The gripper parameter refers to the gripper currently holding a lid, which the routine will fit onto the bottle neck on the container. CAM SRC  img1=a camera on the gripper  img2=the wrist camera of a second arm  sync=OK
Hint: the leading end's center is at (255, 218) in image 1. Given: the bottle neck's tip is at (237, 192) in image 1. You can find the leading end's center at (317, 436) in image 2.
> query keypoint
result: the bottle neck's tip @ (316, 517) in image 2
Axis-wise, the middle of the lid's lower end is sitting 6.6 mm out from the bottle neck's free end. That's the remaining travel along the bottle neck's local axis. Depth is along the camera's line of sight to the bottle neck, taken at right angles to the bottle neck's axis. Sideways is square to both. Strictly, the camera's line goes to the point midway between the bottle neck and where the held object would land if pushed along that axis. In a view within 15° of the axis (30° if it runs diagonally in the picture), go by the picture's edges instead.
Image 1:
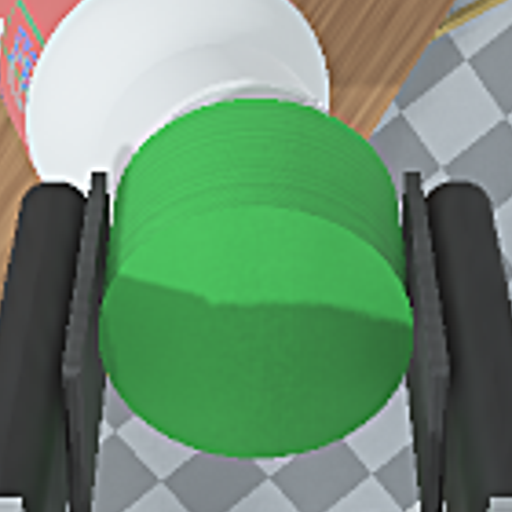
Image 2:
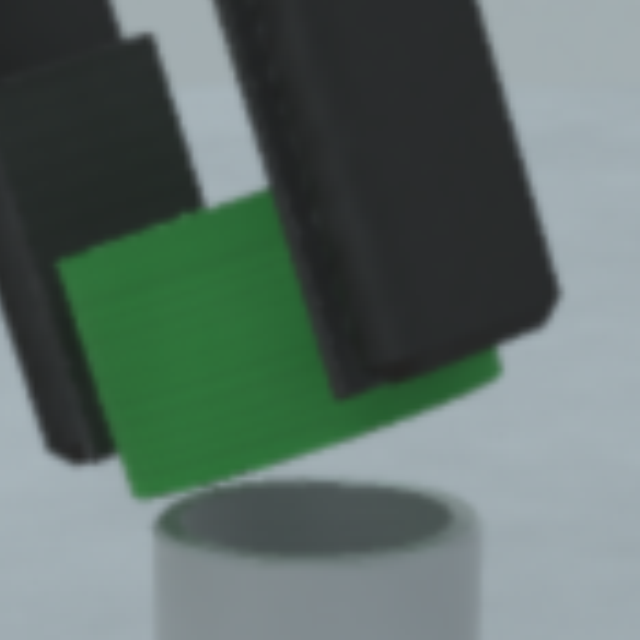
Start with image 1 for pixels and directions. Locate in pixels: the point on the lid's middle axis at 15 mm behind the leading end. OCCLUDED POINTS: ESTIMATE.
(255, 307)
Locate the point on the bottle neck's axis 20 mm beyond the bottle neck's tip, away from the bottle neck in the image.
(298, 280)
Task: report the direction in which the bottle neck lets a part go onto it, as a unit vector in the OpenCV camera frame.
[-0.32, -0.28, 0.91]
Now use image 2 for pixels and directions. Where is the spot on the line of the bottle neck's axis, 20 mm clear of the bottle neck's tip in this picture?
(318, 267)
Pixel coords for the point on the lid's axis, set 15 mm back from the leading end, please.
(261, 253)
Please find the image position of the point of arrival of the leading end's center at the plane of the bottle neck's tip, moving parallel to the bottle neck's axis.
(317, 517)
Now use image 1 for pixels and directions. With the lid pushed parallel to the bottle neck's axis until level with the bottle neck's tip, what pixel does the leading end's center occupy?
(237, 191)
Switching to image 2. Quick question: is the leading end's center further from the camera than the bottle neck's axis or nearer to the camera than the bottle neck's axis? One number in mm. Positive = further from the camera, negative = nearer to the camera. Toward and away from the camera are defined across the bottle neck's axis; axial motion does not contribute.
0
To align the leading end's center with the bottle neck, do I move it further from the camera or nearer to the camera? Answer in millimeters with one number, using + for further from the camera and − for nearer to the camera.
0
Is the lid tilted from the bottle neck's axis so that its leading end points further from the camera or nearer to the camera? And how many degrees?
Nearer, 10 degrees
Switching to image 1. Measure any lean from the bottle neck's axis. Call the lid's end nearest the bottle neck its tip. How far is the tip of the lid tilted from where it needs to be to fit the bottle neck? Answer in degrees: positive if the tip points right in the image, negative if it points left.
+20°
